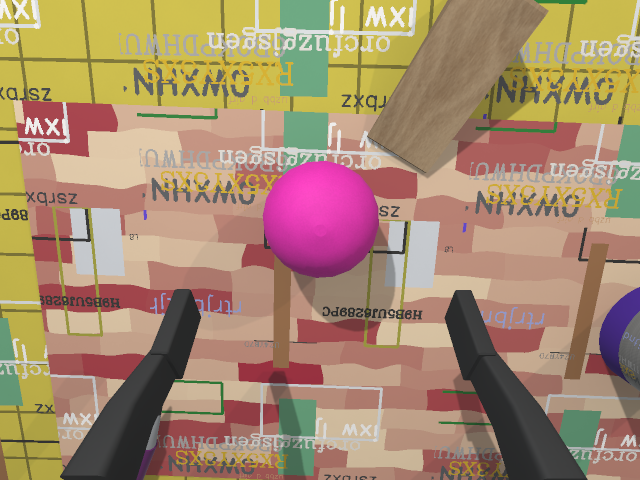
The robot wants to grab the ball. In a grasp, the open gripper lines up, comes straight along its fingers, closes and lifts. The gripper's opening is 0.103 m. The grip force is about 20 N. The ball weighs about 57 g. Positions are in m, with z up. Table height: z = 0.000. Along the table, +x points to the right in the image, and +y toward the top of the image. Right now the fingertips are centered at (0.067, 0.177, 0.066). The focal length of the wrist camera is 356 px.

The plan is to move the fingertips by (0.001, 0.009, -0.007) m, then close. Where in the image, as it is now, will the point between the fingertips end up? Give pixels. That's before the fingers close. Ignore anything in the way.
(324, 277)

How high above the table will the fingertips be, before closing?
0.059 m

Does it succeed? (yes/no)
no
